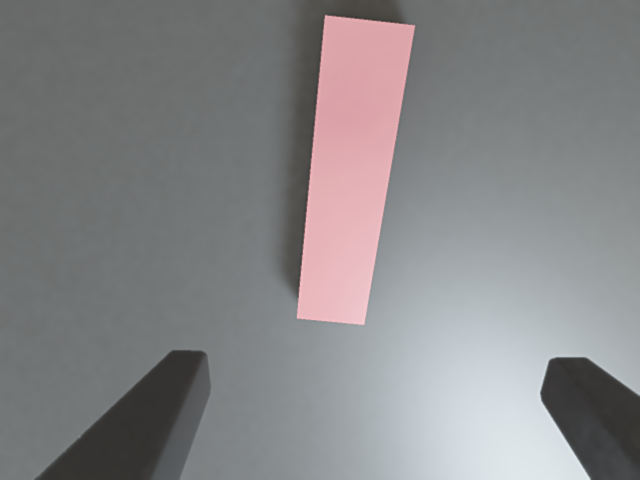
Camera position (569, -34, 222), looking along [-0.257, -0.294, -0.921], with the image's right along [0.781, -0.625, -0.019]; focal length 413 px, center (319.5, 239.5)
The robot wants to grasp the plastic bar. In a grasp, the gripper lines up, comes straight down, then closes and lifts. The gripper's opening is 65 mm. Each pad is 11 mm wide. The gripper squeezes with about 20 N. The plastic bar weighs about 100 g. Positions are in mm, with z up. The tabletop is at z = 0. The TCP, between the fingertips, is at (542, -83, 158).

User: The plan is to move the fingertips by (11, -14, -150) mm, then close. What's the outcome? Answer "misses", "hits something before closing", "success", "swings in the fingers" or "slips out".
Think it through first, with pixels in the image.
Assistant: Open fingertips: (316, 185) and (439, 186)
Their height above the table: 8 mm
Way in: a finger hits the plastic bar at (309, 181).
Answer: hits something before closing
